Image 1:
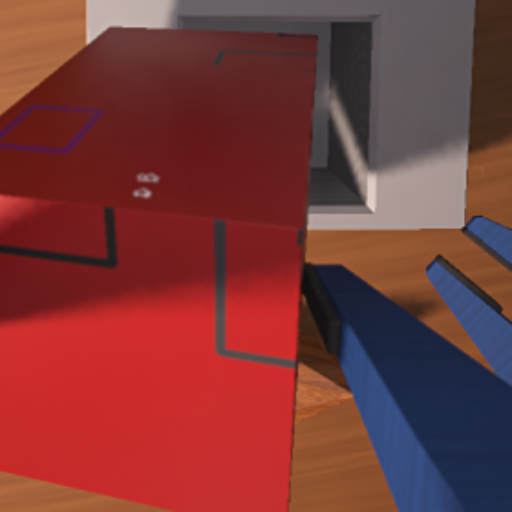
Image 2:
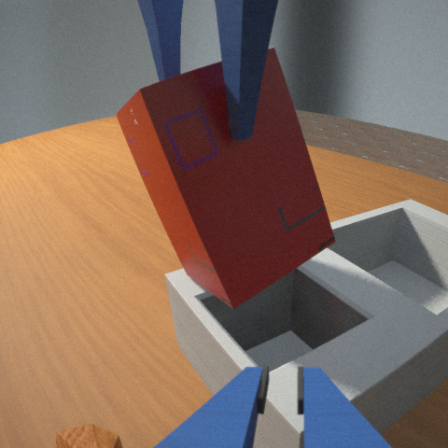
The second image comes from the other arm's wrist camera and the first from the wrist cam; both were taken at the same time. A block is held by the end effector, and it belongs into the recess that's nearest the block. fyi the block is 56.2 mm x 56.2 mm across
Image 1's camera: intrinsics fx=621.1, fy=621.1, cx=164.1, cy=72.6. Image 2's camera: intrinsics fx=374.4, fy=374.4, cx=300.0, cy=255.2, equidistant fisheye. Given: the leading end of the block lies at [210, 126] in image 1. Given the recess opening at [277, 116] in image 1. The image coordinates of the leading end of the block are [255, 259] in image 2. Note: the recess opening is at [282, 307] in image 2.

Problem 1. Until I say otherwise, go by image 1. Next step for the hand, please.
Swing the block's rear end 14° to the right and 14° toward the top of the picture, pivoting on its tip. Shift the block 21.7 mm to the right. Then push it straight in.
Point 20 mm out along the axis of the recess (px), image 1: [291, 128]
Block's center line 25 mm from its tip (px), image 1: [192, 168]
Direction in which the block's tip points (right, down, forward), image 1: [0.25, -0.33, 0.91]
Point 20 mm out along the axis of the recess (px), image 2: [283, 270]
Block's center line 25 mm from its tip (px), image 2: [237, 213]
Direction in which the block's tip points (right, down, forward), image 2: [0.30, 0.85, 0.43]
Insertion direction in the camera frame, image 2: [-0.05, 0.87, 0.49]
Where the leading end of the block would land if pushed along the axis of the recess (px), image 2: [256, 285]
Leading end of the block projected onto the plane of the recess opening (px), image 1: [206, 117]
